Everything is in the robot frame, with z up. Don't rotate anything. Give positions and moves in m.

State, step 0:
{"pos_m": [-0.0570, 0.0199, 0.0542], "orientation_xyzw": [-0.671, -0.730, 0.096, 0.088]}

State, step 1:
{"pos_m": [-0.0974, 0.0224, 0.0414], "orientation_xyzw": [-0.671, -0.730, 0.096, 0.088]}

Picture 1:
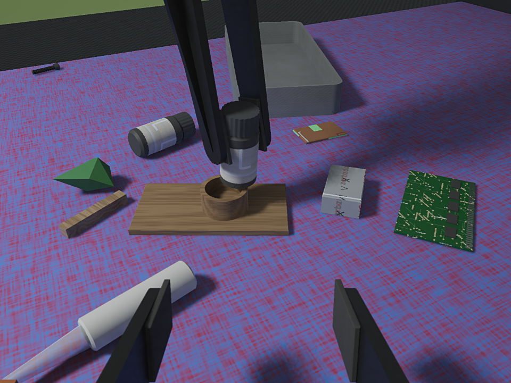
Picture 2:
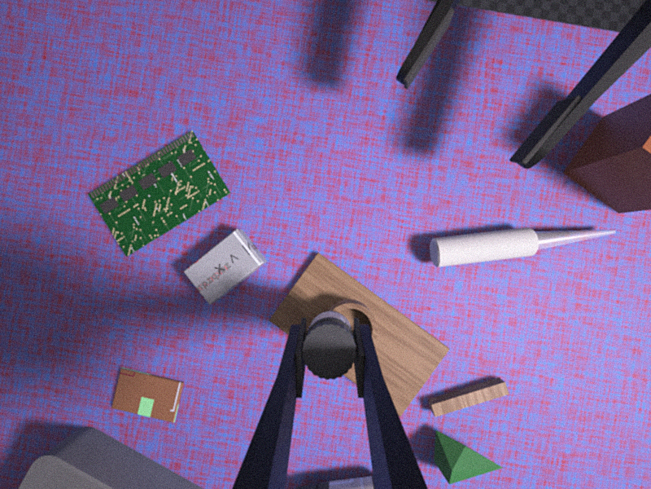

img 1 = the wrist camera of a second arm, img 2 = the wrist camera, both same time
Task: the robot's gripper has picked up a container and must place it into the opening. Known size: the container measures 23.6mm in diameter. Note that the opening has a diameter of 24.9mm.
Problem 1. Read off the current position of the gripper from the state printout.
[-0.0974, 0.0224, 0.0414]
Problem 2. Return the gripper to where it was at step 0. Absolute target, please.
[-0.0570, 0.0199, 0.0542]
